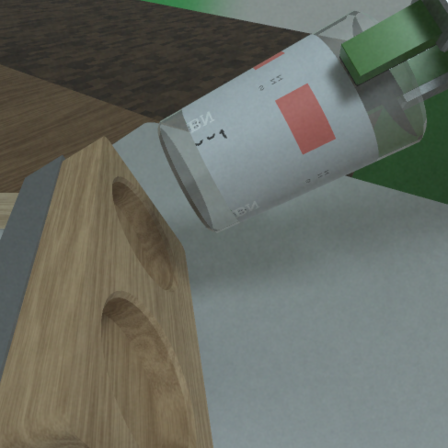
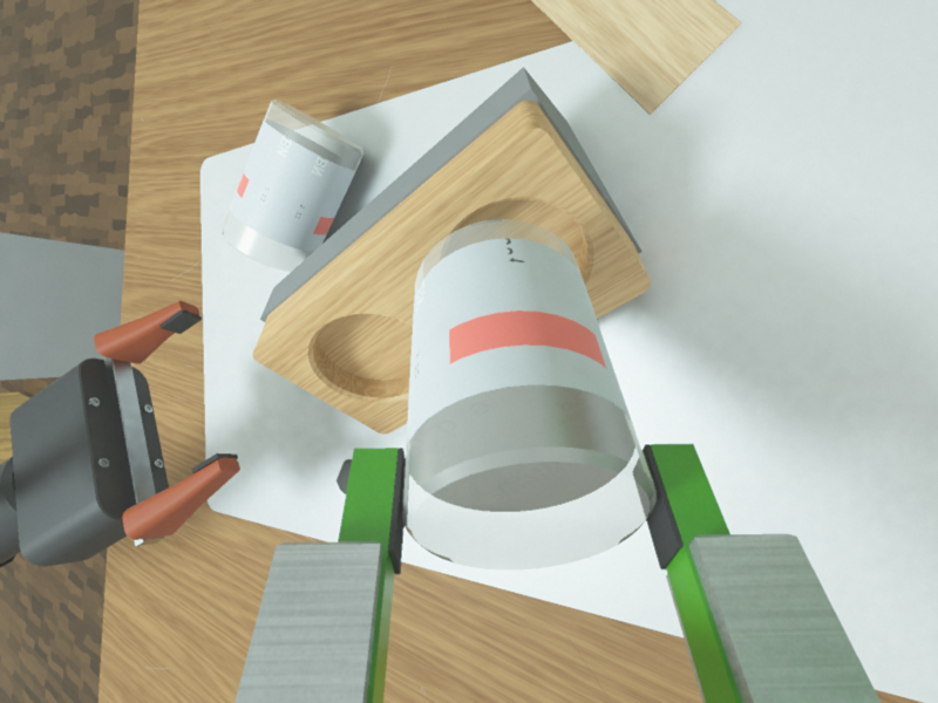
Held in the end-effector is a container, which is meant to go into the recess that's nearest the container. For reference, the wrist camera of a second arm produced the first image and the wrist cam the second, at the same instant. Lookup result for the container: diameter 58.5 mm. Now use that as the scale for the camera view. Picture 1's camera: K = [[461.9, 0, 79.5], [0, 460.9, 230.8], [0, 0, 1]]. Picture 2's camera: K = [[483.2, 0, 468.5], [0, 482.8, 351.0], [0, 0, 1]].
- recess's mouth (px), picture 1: [146, 232]
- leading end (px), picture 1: [186, 178]
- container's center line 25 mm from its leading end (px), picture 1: [236, 152]
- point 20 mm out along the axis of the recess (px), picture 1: [182, 215]
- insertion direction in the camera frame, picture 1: [-0.81, 0.43, 0.40]
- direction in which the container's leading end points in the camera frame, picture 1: [-0.82, 0.42, 0.38]
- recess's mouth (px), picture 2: [516, 268]
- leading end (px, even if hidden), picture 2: [497, 289]
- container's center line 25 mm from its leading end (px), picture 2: [503, 337]
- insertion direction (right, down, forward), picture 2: [-0.02, -0.71, 0.70]
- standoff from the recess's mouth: 31.3 mm
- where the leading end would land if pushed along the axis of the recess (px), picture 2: [492, 241]
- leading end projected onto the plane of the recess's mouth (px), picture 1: [129, 208]

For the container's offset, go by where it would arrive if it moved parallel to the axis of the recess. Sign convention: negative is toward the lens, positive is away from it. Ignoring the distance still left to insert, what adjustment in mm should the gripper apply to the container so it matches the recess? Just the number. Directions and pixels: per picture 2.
15.0

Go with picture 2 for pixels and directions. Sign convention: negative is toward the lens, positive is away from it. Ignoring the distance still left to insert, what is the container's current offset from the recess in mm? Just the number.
-15.0

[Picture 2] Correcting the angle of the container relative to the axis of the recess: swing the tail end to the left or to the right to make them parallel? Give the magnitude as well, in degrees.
1.4° left

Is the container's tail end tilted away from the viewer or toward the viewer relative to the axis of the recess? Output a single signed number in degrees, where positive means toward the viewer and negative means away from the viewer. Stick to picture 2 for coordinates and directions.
-0.4

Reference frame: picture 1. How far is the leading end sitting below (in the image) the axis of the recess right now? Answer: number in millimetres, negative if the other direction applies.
-15.2
